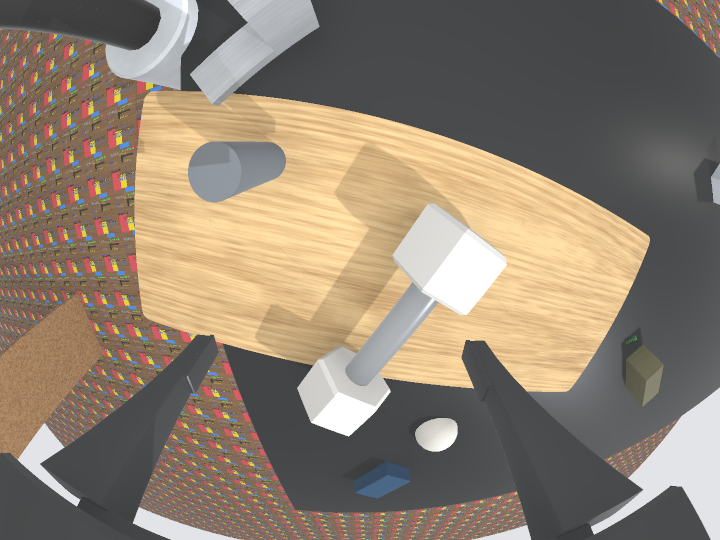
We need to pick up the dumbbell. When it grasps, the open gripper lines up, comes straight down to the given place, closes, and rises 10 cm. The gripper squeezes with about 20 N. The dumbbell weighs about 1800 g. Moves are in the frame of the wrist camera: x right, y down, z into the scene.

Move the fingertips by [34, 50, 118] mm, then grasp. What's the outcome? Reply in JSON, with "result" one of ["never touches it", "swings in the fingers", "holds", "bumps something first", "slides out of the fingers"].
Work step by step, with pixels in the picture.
Open fingertips: [325, 369] and [450, 367]
Their height above the table: 33 mm
Way in: a finger hits the dumbbell at [323, 388].
Answer: {"result": "bumps something first"}

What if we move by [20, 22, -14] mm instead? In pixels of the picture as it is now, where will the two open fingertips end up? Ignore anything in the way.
[252, 409] and [514, 404]

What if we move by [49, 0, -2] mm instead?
[328, 350] and [558, 340]

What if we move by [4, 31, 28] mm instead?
[252, 387] and [449, 390]

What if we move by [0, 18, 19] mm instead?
[236, 368] and [448, 373]

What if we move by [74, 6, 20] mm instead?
[385, 350] and [567, 338]

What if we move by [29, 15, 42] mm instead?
[300, 355] and [483, 353]

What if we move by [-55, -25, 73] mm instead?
[195, 279] and [341, 281]

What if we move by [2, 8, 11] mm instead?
[232, 354] and [458, 358]
